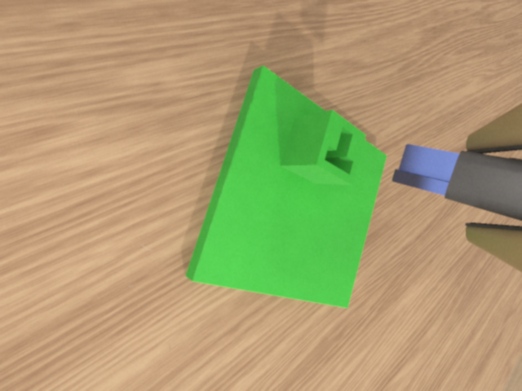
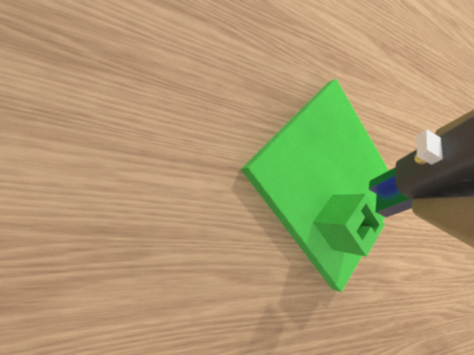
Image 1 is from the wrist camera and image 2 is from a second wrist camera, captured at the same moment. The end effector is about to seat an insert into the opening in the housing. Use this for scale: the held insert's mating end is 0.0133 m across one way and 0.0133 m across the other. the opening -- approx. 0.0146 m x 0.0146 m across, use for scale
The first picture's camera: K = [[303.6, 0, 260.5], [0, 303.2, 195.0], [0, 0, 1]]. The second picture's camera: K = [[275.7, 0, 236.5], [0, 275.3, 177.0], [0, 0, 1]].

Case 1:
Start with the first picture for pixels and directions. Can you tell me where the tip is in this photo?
(402, 162)
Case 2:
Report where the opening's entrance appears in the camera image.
(342, 148)
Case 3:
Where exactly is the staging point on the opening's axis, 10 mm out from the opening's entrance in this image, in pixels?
(366, 147)
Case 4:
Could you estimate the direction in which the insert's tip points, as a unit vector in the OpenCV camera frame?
[-0.75, -0.30, 0.59]
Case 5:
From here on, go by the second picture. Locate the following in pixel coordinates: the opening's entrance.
(366, 224)
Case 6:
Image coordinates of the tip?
(380, 201)
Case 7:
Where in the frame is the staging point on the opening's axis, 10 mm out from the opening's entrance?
(386, 226)
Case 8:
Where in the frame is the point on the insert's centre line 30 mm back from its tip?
(455, 169)
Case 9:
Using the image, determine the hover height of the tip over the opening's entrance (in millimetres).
14.5 mm
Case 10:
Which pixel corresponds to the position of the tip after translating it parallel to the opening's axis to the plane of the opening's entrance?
(350, 201)
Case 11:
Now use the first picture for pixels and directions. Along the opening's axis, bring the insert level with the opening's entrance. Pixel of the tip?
(367, 163)
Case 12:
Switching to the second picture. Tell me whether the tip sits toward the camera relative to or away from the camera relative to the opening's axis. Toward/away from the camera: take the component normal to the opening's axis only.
Toward
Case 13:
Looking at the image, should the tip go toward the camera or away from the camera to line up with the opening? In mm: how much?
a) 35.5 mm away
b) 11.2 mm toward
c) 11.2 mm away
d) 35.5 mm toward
c
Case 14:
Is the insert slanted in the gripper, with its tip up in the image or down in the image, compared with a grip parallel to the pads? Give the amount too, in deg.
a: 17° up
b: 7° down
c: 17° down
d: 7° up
c
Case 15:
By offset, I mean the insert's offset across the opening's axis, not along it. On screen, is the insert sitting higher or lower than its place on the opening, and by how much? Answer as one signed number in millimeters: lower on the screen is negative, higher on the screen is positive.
+10.5 mm
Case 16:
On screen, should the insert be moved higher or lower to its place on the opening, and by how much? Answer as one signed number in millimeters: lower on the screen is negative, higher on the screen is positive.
-10.5 mm
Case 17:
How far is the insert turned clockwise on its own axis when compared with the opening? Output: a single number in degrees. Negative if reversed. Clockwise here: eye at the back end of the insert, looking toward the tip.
-19
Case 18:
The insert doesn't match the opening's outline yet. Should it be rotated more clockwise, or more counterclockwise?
It should be rotated more clockwise.
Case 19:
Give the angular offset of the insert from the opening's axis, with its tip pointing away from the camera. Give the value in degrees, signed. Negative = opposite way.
8
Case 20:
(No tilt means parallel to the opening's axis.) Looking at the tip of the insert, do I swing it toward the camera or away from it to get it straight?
Toward
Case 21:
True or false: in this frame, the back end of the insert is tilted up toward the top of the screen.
True
